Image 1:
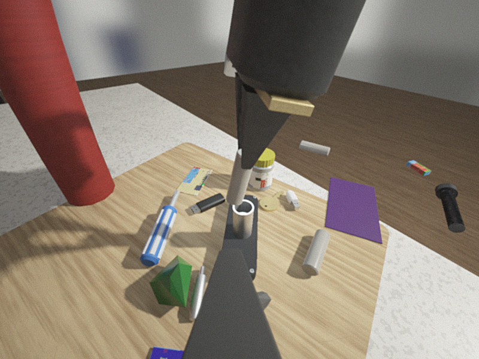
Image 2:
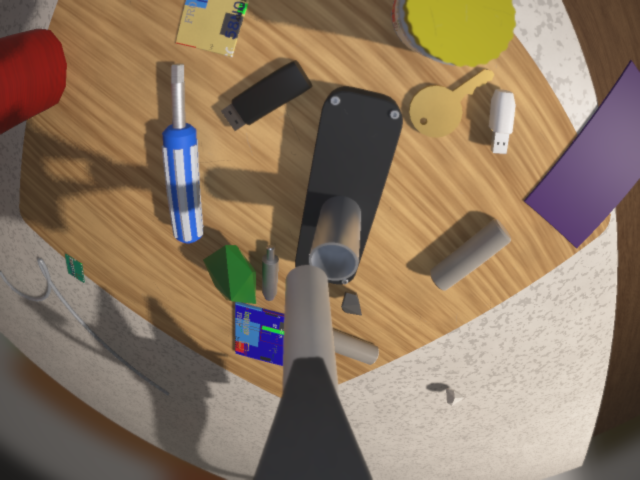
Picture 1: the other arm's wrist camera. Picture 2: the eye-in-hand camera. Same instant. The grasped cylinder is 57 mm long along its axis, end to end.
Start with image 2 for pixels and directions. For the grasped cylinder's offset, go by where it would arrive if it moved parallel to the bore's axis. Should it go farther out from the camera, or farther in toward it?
Farther in toward the camera, 2.2 mm.
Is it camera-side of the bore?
No.
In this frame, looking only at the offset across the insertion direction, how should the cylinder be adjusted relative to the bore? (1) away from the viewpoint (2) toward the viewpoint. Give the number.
2
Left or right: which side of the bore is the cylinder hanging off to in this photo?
left
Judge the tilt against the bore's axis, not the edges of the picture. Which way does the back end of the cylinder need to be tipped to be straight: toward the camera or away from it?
The back end needs to be tipped away from the camera.
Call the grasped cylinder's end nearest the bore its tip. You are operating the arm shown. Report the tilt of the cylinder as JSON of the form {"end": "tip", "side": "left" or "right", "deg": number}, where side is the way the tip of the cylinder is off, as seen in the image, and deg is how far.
{"end": "tip", "side": "left", "deg": 10}
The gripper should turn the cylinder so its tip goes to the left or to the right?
So the tip goes to the right.
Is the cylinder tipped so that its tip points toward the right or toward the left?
Its tip points toward the left.
